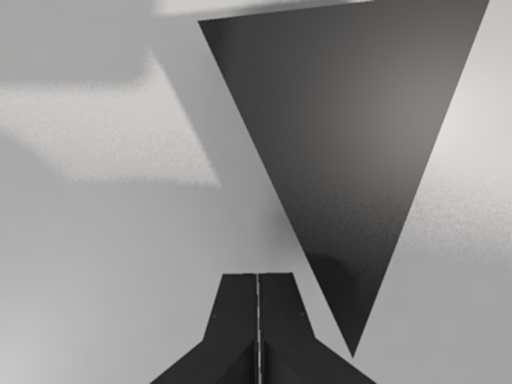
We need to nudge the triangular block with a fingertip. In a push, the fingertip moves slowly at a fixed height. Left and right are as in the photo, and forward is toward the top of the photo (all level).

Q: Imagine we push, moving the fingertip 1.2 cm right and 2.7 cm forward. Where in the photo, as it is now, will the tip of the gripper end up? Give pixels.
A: (308, 203)

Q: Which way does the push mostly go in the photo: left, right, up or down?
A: up

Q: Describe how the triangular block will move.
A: It slides, and turns counterclockwise by about 30° (seen from above).
